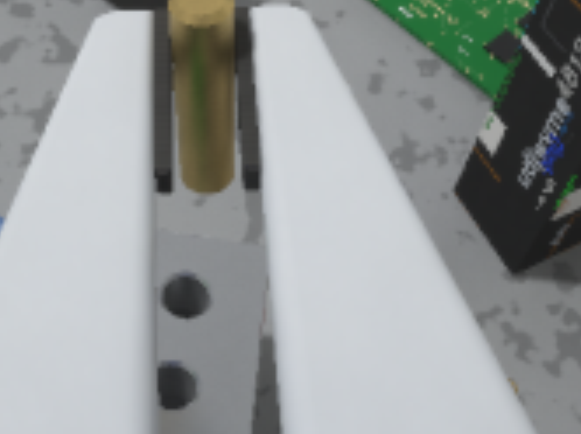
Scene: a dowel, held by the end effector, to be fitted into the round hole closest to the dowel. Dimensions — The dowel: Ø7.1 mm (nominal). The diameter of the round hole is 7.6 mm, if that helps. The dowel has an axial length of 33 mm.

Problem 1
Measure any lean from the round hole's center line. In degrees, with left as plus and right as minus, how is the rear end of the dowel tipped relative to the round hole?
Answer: +6°
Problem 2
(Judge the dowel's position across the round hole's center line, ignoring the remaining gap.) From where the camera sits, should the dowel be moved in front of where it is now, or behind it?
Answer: behind
